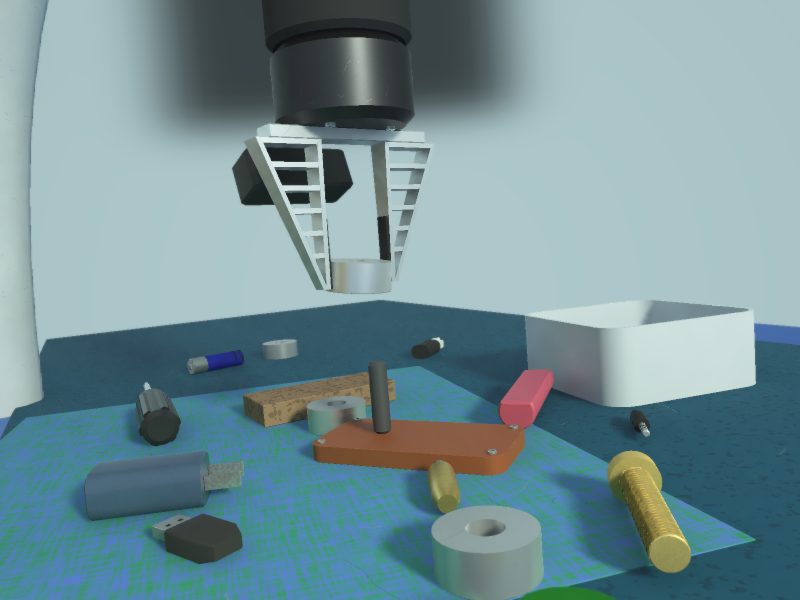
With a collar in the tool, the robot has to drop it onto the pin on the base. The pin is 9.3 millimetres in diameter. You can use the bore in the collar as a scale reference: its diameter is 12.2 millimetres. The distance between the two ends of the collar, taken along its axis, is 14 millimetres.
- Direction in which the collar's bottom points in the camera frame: [-0.03, 0.99, 0.13]
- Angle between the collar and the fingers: 6°
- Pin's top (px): (376, 361)

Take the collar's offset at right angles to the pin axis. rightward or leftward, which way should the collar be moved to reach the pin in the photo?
rightward

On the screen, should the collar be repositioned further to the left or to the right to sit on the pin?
It should be repositioned further to the right.

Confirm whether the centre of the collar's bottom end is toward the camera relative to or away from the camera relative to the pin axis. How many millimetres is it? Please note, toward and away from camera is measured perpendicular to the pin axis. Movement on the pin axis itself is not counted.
Can't tell exactly from this view: somewhere between 14.0 mm toward and 2.0 mm toward. I'd look again from closer, or from another side.
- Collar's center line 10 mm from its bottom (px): (357, 269)
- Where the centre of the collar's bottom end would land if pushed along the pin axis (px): (363, 364)

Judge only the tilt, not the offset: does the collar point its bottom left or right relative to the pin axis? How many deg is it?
Left, 6°

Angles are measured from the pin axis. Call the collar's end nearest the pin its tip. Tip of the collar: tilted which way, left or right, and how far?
6° to the left
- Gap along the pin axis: 37.0 mm

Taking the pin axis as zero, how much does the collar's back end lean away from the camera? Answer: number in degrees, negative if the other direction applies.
-3
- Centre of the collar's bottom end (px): (357, 289)
